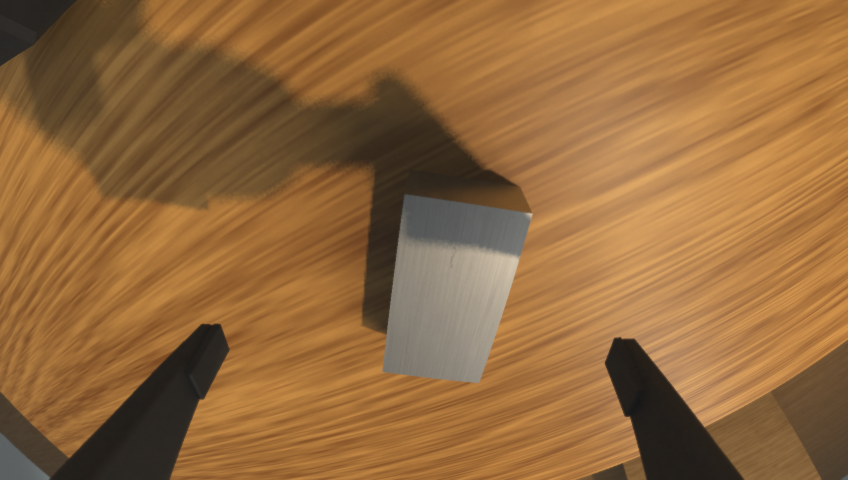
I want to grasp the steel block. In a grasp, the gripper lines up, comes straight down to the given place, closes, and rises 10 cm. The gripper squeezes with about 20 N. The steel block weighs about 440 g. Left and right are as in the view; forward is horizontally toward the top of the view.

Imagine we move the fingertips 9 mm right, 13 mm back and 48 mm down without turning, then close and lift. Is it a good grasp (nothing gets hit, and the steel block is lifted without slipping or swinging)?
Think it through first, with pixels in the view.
Open fingertips: (309, 276) and (581, 283)
Their height above the table: 8 mm
Way in: clear.
The fingers overlap it by 12 mm from their tips.
Width at the pads: 38 mm
Once gripped, the pads press on it about 5° from head-on.
Weight: about 440 g
Center of mass: (447, 286), 1 mm horizontally from the middle of where it's gripped
The pads can hold that.
Answer: Yes
